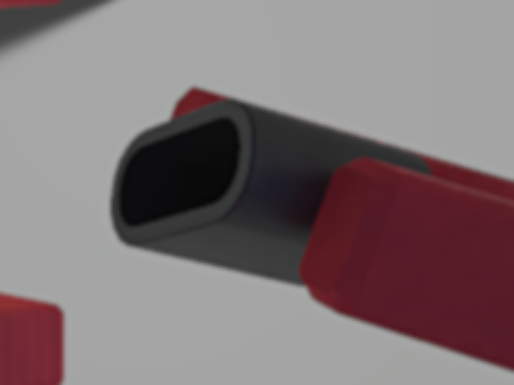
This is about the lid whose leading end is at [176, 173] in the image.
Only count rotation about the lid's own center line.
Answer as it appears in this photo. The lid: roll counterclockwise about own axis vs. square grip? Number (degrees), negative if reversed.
26

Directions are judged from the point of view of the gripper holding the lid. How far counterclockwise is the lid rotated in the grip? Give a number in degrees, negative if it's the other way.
-26
